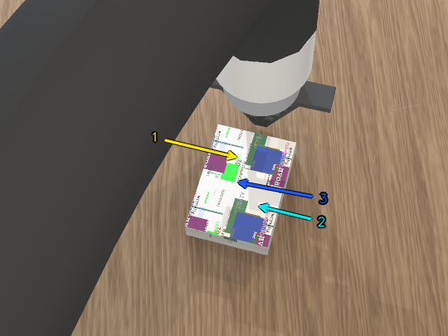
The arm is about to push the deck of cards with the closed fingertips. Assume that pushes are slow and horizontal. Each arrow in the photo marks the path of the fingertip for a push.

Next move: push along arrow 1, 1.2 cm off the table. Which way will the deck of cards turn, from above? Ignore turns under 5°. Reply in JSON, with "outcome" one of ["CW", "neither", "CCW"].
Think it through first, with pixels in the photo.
The push goes from [165, 140] to [234, 156].
In the photo, it goes mostly right.
The center of mass is at [242, 188].
The push's line passes above the center of mass.
Pushing right, above the center of mass, turns it clockwise.
Answer: {"outcome": "CW"}
